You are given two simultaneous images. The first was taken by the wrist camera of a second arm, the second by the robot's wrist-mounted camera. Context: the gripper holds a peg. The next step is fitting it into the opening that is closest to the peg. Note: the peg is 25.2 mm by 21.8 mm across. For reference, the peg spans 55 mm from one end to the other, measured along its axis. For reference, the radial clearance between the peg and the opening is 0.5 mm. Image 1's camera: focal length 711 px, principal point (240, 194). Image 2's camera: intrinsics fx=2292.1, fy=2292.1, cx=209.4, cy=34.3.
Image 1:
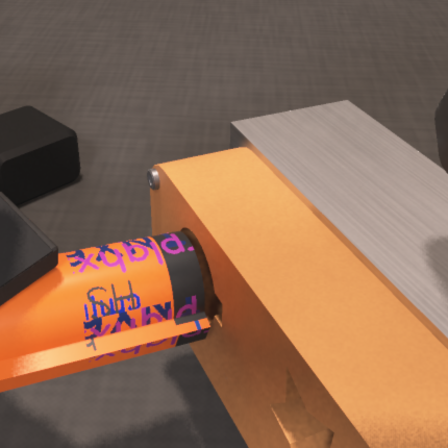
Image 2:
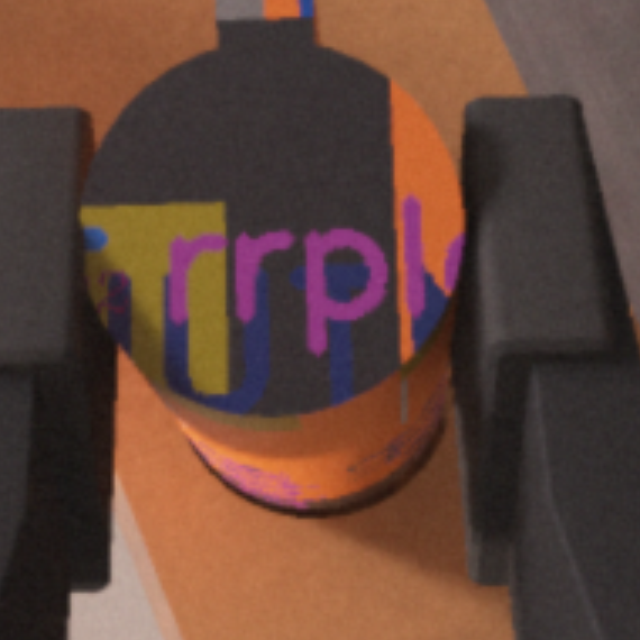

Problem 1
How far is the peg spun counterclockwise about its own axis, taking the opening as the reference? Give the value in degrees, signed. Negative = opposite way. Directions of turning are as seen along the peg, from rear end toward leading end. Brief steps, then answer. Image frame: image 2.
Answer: Across its leading end, its midline runs from (175, 373) to (447, 365)
Matched to the opening, that would run from (185, 423) to (435, 316)
So it's rolled about 22° clockwise
Answer: -22

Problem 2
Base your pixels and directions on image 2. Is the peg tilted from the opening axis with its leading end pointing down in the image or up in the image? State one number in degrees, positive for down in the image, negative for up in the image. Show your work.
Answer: Leading end at (310, 369)
50 mm back along its center line: (274, 242)
If it were straight, that would be at (311, 215)
The difference has a component of 25.7 px down in the image
At about 16.62 px/mm, that's 25.7 / 16.62 = 1.5 mm
Its rear end leans asin(1.5 / 50) = 2° that way, so its leading end points up in the image
Answer: -2

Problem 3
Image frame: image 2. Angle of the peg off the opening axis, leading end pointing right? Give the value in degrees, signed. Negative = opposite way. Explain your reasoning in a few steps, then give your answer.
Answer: Leading end at (310, 369)
50 mm back along its center line: (274, 242)
If it were straight, that would be at (311, 215)
The difference has a component of 36.9 px left
At about 17.06 px/mm, that's 36.9 / 17.06 = 2.2 mm
Its rear end leans asin(2.2 / 50) = 3° that way, so its leading end points right
Answer: 3
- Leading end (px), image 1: (186, 277)
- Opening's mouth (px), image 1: (195, 275)
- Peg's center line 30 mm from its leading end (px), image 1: (54, 307)
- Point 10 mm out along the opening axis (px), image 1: (154, 286)
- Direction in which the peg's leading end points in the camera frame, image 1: [0.90, -0.16, 0.39]
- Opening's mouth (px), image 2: (313, 375)
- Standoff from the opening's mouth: 2.3 mm
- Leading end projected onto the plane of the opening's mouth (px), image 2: (310, 374)
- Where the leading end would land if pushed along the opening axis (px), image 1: (195, 275)
